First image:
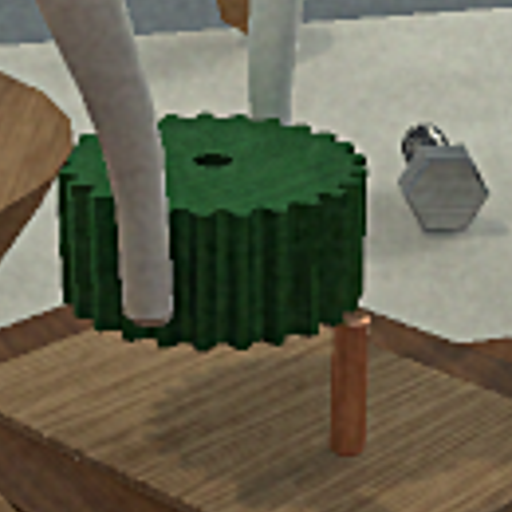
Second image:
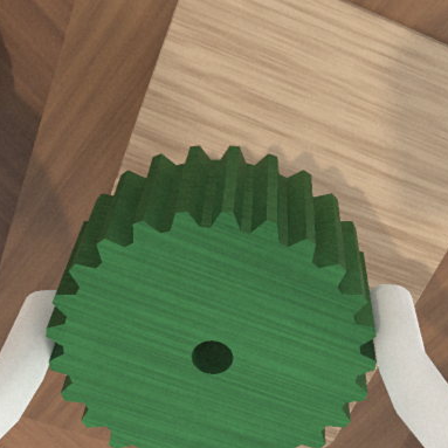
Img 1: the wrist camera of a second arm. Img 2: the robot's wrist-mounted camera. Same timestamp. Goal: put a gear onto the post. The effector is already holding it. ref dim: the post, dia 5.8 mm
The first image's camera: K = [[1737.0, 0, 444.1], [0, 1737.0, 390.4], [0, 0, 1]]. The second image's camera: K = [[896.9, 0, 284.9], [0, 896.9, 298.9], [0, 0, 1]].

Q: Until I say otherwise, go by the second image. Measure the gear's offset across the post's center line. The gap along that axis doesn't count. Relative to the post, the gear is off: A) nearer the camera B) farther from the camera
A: A
